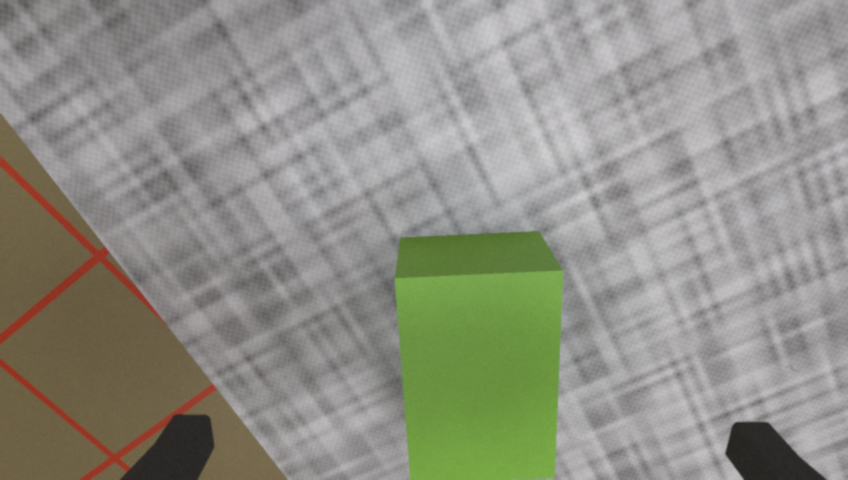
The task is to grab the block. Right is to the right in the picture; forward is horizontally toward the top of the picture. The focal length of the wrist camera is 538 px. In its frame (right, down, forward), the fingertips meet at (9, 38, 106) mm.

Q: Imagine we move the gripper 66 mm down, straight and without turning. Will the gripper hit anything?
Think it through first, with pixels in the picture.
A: Path of the gripper's tip: (470, 434) to (454, 290)
Height above the table: 45 mm to -20 mm
After 46 mm, a finger hits the table at (643, 314).
Answer: Yes

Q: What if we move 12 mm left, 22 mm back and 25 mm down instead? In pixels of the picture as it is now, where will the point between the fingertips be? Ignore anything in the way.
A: (413, 438)
